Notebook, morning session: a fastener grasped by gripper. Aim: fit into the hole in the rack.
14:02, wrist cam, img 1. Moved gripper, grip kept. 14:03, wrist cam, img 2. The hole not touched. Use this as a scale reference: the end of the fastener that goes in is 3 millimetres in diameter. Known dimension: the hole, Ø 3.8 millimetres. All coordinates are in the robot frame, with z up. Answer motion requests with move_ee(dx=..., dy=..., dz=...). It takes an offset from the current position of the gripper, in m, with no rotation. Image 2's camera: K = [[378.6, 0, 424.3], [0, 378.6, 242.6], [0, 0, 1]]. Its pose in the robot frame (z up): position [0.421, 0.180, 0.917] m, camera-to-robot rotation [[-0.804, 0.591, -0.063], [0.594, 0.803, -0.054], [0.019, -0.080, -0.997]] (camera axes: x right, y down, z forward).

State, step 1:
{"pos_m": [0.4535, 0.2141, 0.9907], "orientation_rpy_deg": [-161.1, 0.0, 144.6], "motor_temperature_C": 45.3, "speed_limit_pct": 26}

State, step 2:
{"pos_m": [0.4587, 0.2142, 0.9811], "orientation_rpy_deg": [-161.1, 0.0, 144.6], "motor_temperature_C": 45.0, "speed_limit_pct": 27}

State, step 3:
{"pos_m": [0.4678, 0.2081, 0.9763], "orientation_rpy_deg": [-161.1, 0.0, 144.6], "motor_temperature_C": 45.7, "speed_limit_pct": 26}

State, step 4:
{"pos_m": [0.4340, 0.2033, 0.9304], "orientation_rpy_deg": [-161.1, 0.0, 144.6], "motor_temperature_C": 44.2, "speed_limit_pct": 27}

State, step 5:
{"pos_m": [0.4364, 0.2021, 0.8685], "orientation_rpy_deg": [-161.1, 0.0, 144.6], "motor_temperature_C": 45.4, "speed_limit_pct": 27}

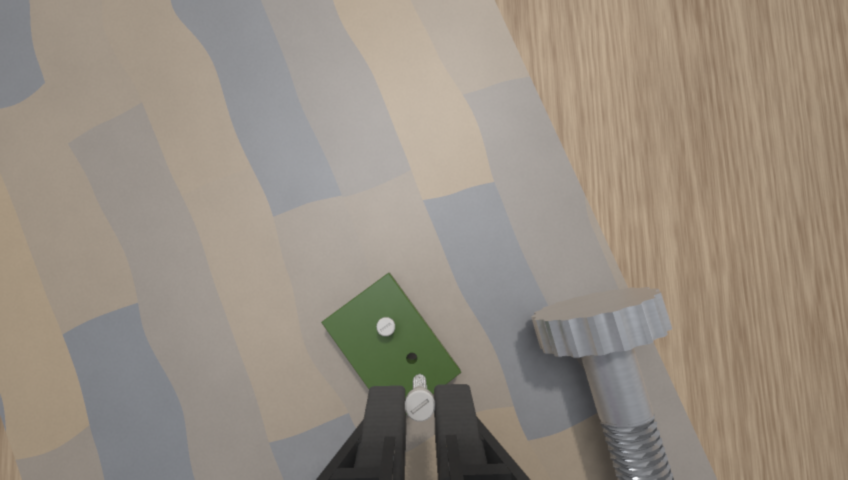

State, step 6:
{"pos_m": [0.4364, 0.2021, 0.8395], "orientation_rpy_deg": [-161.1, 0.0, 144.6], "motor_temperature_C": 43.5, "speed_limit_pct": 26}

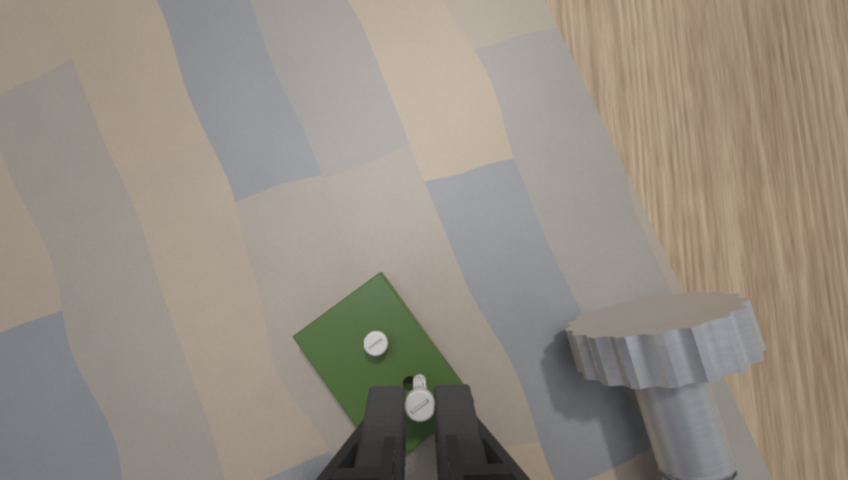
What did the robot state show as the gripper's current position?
[0.4364, 0.2021, 0.8395]

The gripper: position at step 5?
[0.4364, 0.2021, 0.8685]

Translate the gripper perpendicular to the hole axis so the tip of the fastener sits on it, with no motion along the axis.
move_ee(dx=0.0039, dy=0.0012, dz=0.0000)
